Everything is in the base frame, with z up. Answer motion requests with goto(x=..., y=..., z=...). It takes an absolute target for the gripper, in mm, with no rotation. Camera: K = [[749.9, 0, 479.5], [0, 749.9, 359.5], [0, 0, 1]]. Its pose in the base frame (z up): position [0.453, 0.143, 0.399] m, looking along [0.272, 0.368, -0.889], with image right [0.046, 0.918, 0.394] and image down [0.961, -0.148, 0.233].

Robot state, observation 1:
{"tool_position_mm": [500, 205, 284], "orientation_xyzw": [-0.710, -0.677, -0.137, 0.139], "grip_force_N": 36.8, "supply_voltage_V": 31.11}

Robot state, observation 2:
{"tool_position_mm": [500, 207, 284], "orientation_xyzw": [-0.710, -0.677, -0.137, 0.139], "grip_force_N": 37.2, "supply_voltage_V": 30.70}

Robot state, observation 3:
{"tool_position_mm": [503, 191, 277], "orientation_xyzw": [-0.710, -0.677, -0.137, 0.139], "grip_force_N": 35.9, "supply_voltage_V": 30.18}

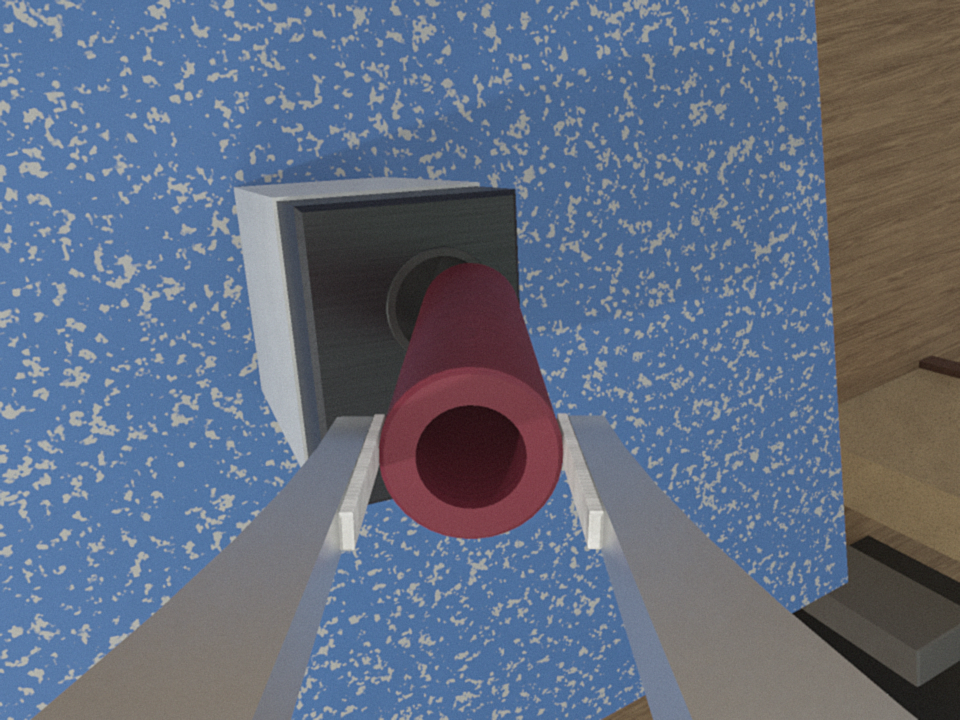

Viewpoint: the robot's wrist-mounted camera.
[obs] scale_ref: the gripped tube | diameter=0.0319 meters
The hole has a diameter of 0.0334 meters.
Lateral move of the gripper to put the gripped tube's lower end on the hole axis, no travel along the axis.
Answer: goto(x=502, y=184, z=277)
